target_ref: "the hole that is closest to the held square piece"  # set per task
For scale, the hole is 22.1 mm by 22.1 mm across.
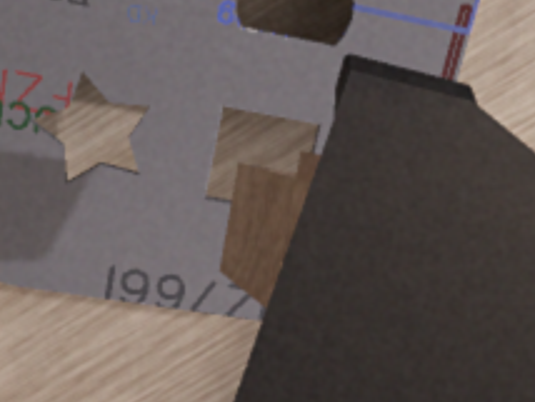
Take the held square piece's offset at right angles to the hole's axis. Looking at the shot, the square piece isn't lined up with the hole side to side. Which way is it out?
Right
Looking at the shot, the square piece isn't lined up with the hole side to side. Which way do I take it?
Left
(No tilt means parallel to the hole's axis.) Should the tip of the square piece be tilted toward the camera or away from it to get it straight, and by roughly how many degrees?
Toward the camera, 11°
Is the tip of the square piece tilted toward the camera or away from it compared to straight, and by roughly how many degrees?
Away from the camera, 11°
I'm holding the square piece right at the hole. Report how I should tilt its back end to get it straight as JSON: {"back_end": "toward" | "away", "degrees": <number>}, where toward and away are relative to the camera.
{"back_end": "away", "degrees": 11}
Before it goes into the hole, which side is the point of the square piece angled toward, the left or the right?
It's angled toward the left.
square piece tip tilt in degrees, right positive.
-14
